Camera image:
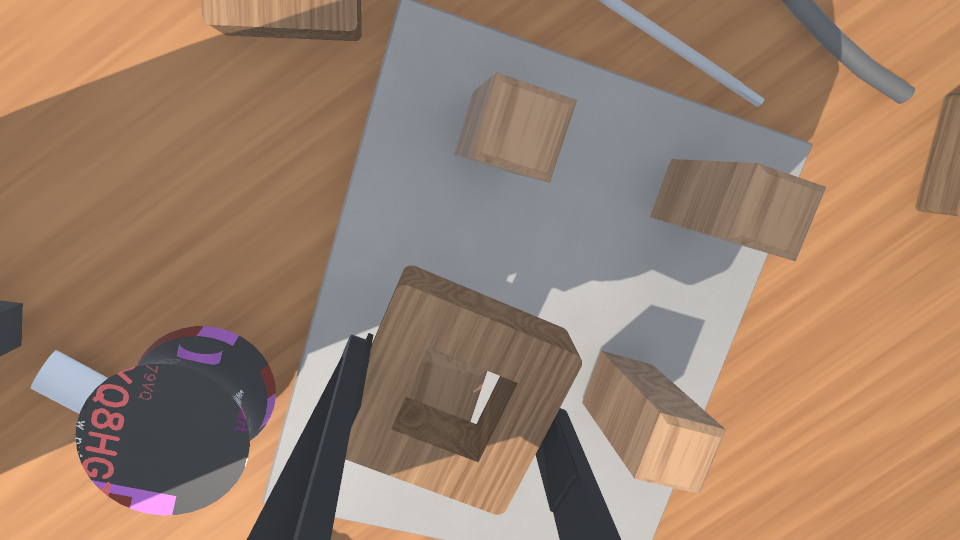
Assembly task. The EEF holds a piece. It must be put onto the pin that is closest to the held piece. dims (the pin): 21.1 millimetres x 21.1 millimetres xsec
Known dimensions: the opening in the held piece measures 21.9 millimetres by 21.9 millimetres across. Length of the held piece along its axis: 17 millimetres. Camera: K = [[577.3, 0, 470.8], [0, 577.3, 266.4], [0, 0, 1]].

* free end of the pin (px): (439, 397)
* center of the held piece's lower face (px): (454, 373)
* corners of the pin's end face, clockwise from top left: (417, 360), (479, 376), (460, 434), (398, 419)
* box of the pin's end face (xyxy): [398, 360, 479, 434]
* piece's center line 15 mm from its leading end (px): (454, 401)
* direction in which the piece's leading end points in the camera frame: [-0.02, -0.25, 0.97]
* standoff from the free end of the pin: 3 mm
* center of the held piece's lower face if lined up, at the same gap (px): (440, 403)
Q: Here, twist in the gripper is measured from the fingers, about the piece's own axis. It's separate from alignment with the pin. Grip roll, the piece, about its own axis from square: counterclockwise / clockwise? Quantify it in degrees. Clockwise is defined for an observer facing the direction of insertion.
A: 0 degrees
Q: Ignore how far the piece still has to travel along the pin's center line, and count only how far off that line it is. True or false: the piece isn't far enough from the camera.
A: True
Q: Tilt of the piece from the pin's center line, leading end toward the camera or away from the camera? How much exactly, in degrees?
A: toward, 2 degrees
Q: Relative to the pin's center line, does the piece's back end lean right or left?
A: left
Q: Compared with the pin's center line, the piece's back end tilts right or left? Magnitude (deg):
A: left, 5 degrees
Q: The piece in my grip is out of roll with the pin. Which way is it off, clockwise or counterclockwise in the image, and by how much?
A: Clockwise, by 6°.
